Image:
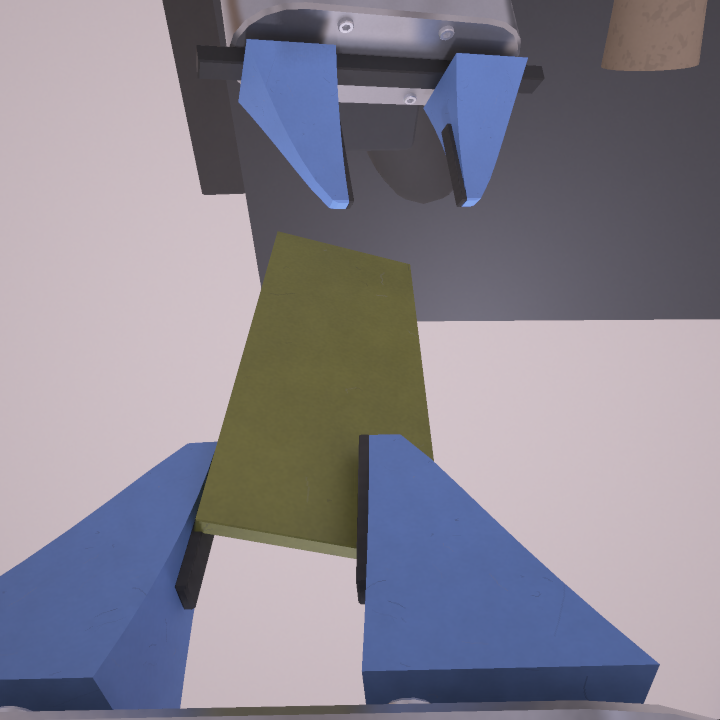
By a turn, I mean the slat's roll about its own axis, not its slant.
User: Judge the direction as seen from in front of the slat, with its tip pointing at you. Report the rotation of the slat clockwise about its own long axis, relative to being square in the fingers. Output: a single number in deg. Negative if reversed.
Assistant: -19

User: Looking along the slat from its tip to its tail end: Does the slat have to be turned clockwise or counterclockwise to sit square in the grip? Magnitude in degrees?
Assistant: 19° clockwise
